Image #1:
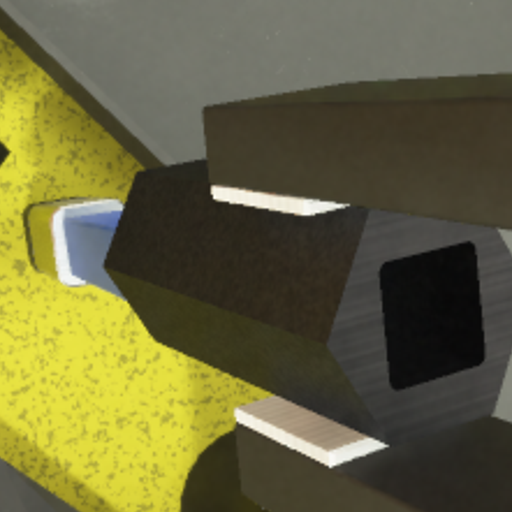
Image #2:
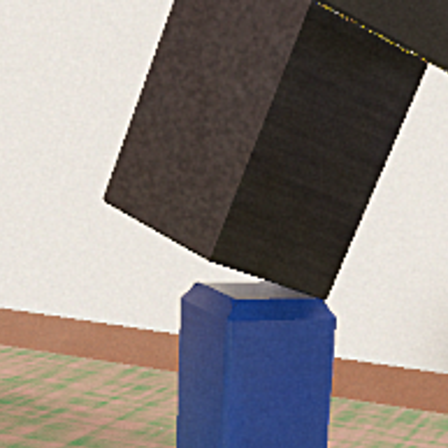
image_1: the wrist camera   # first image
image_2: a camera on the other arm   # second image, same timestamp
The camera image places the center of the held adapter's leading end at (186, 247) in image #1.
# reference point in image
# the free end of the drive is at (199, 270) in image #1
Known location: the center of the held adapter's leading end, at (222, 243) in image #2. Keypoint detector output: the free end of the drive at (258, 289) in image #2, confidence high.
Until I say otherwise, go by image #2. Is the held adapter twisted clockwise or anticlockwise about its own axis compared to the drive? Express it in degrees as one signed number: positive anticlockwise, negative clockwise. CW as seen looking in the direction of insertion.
0
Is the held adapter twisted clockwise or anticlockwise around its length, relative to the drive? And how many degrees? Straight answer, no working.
0°
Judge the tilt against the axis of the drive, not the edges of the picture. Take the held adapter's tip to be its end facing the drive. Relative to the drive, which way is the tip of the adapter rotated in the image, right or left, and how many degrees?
Left, 19 degrees
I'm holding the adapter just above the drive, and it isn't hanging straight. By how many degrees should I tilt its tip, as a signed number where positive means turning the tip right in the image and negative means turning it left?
19°
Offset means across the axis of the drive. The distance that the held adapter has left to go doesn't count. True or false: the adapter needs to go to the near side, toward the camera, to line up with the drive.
True
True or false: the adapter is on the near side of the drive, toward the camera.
False
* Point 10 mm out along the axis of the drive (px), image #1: (222, 276)
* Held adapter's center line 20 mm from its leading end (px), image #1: (282, 273)
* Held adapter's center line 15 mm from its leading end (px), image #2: (277, 103)
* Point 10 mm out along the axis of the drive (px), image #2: (263, 190)
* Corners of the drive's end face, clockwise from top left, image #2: (191, 281), (280, 279), (327, 298), (234, 301)
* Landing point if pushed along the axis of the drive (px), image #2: (220, 283)
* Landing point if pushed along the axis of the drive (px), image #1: (177, 245)
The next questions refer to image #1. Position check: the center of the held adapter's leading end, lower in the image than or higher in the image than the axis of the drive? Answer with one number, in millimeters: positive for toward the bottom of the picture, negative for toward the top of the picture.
-3
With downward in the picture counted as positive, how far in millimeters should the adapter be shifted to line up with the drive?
+3 mm
